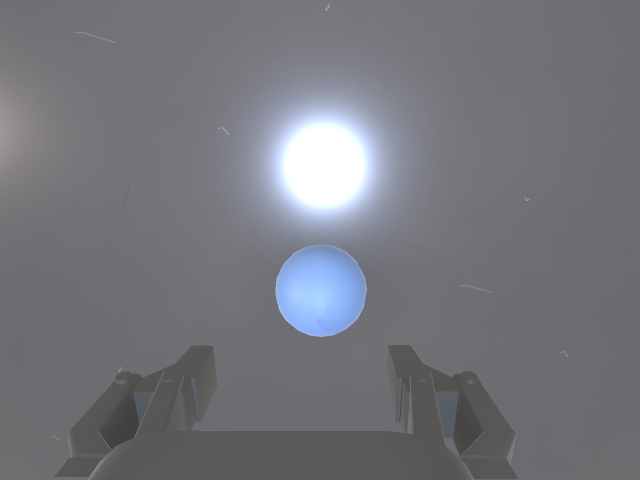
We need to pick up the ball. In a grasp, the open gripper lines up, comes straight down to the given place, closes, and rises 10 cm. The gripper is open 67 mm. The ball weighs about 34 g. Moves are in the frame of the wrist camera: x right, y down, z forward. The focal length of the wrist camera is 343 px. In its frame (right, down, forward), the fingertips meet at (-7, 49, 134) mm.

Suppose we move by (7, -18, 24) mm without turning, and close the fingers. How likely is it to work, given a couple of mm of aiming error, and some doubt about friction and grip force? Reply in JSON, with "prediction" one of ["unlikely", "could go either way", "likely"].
{"prediction": "unlikely"}

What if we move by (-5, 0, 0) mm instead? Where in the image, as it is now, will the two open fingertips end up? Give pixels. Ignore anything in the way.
(202, 365) and (374, 365)

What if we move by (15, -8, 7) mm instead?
(256, 340) and (420, 340)

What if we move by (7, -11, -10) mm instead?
(226, 346) and (412, 346)

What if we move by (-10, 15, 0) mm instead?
(191, 404) and (362, 404)
